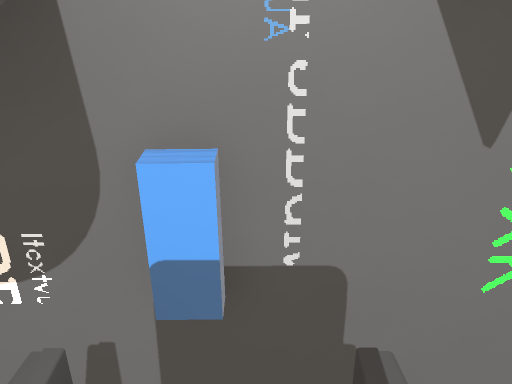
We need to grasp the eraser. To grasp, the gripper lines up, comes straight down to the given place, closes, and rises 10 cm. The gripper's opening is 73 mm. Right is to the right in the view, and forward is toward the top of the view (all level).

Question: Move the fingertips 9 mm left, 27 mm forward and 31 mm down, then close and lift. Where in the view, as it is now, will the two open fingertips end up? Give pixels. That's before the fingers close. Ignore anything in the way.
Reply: (64, 232) and (309, 232)

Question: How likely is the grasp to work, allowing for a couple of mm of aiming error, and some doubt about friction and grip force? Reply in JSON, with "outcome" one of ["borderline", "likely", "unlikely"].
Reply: {"outcome": "likely"}
